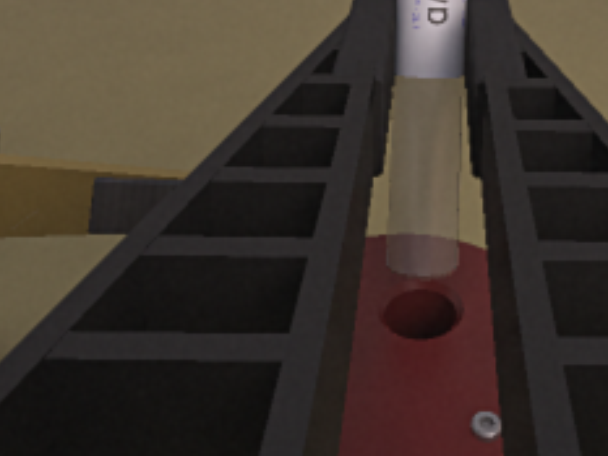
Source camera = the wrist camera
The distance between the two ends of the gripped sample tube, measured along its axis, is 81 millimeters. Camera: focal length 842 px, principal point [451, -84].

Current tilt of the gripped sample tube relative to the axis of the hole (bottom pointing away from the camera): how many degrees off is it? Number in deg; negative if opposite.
-19

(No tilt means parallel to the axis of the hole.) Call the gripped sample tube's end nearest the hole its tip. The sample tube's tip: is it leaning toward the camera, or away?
toward
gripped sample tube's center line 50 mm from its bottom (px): [430, 27]
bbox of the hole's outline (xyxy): [384, 283, 456, 334]
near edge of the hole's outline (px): [420, 334]
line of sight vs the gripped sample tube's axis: 72°
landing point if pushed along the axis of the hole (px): [420, 308]
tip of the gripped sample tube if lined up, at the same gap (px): [421, 268]
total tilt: 19°
